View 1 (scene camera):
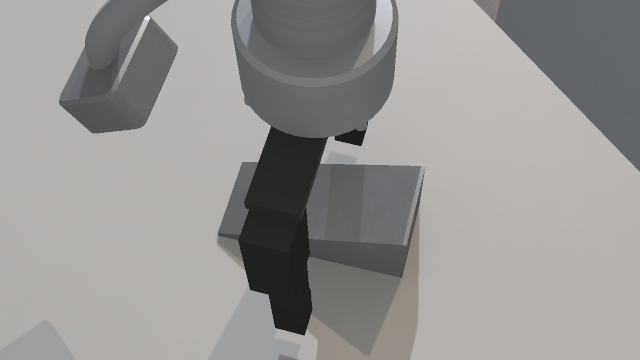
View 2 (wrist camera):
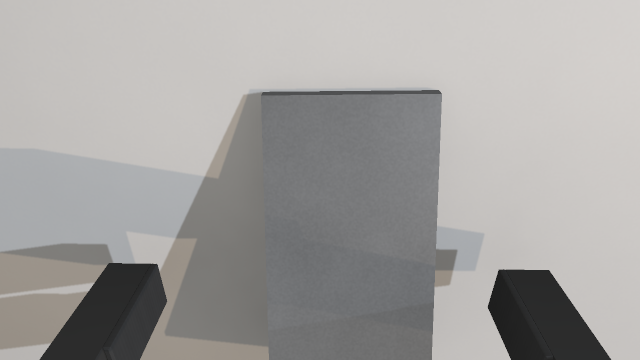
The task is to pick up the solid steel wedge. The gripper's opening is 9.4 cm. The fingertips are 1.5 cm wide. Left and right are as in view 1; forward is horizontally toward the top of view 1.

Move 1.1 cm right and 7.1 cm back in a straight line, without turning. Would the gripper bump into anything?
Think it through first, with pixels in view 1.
Path of the gripper's tip: (324, 221) to (347, 358)
Height above the table: 1.3 cm to 1.3 cm
After 2.1 cm, a finger hits the solid steel wedge at (368, 165).
Answer: Yes
